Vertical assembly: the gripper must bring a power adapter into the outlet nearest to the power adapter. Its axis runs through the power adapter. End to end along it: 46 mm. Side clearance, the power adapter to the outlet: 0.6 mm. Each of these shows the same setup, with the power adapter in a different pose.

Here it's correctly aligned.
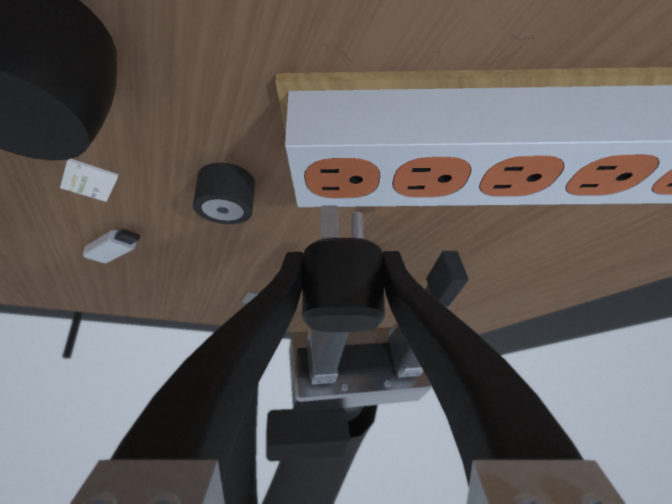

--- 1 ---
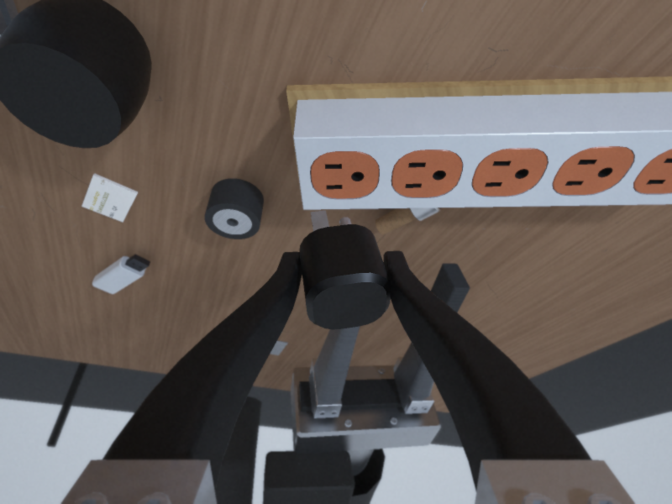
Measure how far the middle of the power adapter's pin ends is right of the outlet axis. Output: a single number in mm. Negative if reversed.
-6.1
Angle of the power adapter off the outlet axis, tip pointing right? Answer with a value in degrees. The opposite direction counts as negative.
-9

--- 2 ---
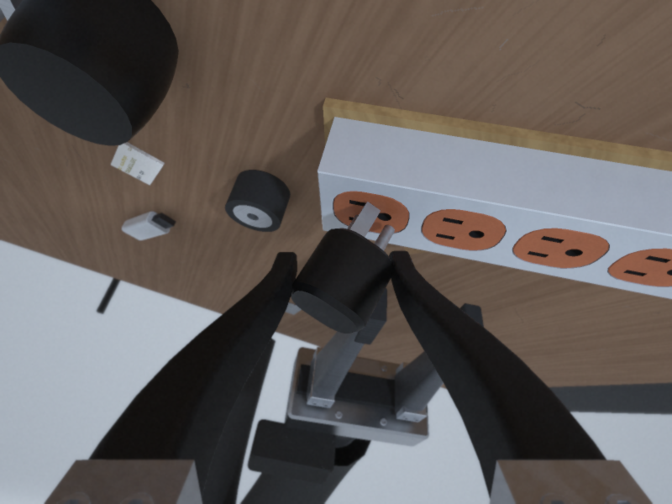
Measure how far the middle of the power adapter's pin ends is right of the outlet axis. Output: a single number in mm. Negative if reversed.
+3.7
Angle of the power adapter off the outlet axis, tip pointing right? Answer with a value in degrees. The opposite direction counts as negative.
+16

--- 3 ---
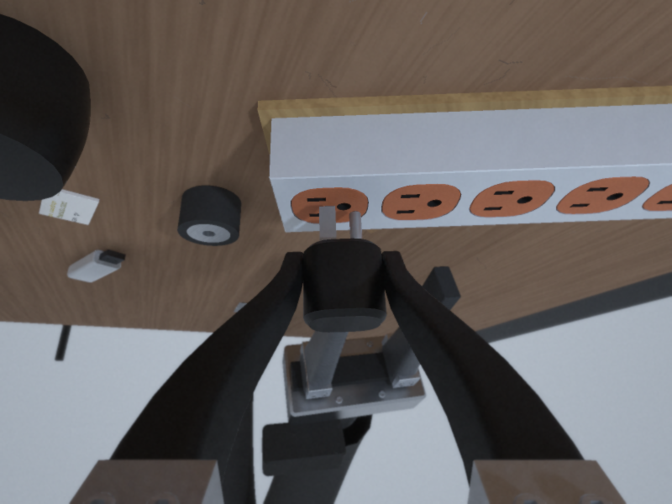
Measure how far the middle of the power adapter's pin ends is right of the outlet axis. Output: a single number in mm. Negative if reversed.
+4.2
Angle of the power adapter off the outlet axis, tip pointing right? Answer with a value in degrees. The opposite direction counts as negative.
0

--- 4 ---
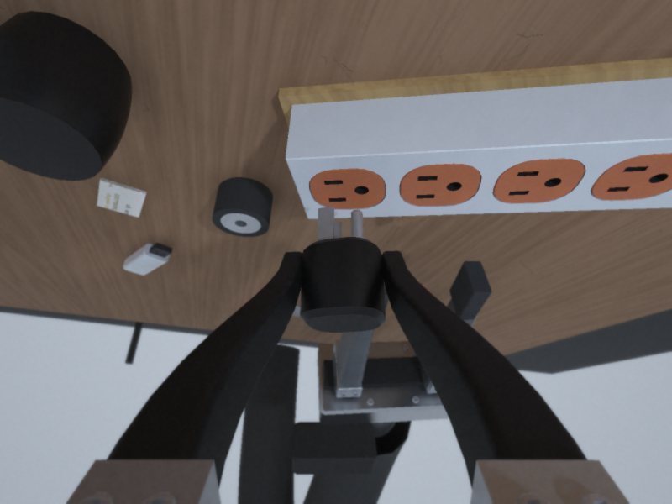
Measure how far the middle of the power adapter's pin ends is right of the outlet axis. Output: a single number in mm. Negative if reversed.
-1.7
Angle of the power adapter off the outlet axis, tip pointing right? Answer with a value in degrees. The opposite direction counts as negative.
-3

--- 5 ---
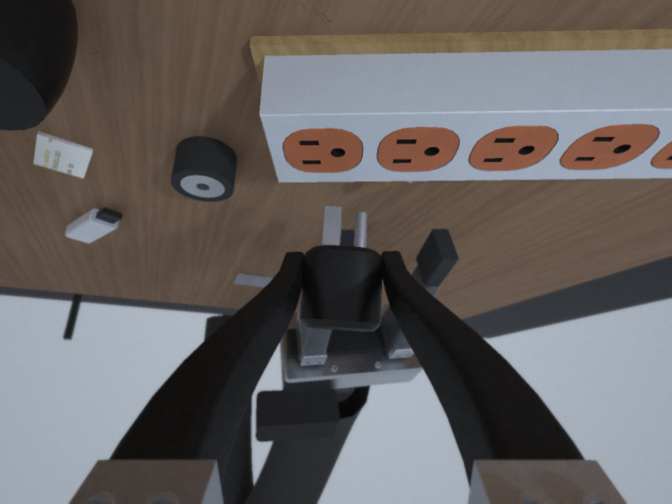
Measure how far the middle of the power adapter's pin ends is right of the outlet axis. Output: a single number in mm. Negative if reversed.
+9.4
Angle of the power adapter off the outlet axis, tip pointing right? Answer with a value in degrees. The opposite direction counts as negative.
+4
